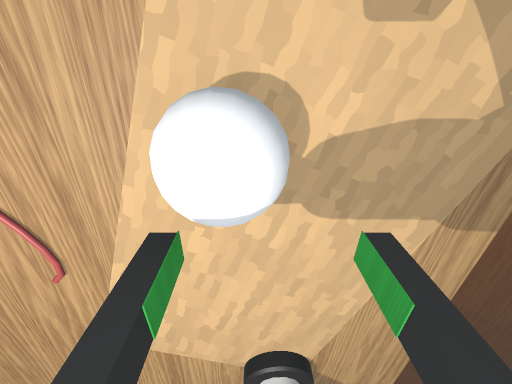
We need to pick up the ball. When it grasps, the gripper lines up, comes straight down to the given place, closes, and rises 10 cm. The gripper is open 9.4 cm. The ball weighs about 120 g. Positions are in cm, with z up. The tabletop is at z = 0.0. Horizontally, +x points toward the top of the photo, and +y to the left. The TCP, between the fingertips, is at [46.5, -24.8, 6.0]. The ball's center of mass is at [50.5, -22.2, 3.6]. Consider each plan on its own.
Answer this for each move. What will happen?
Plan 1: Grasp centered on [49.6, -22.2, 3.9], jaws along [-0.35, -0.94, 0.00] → It's held firmly, and lifts cleanly.
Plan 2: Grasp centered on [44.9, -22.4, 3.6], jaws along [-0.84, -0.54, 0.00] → A finger hits the ball on the way in.
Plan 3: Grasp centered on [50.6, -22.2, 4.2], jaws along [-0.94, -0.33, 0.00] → It's held firmly, and lifts cleanly.
